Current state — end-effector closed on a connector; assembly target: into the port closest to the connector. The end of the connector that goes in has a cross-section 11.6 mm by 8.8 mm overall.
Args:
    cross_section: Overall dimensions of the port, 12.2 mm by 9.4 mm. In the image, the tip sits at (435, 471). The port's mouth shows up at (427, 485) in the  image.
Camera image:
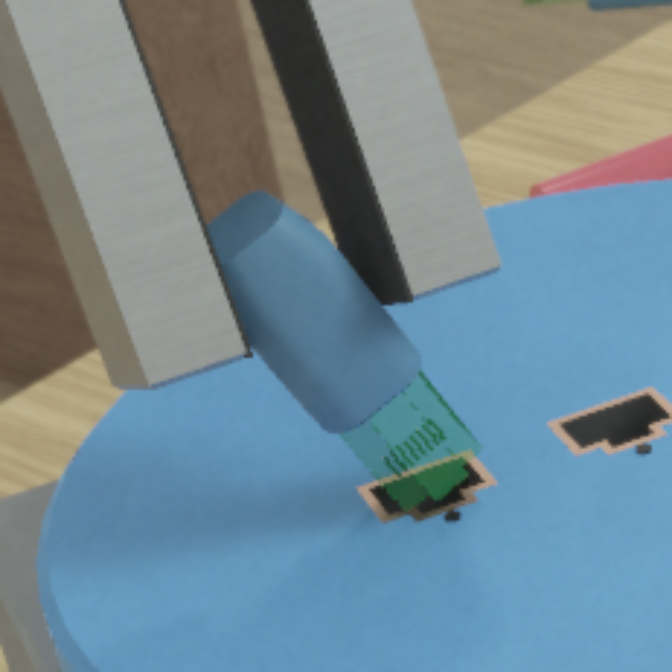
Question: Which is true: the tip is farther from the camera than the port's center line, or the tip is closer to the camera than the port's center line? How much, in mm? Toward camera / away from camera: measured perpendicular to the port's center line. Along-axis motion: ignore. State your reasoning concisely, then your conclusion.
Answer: Tip at (435, 471), port at (427, 485)
Gap along the axis ≈ 2.5 mm
Pushed straight in, it lands at (439, 488)
Its miss has a component of 4.8 px closer to the camera
Scale that way ≈ 4.32 px/mm
Offset = 4.8 / 4.32 = 1.1 mm
Final answer: closer, 1.1 mm
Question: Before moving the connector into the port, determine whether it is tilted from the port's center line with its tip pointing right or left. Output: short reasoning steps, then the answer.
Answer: Tip at (435, 471)
30 mm back along its center line: (289, 293)
If it were straight, that would be at (387, 247)
The difference has a component of 105.4 px left
At about 9.12 px/mm, that's 105.4 / 9.12 = 11.6 mm
Its top leans asin(11.6 / 30) = 23° that way, so its tip points right
Final answer: right
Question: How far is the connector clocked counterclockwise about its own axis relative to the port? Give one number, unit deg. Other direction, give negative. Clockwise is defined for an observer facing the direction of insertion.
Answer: 3
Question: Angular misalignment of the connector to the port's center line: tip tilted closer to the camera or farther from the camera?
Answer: farther
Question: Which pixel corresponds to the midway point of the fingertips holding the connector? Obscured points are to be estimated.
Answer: (308, 331)
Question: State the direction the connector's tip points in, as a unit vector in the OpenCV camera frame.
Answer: [0.41, 0.66, 0.63]
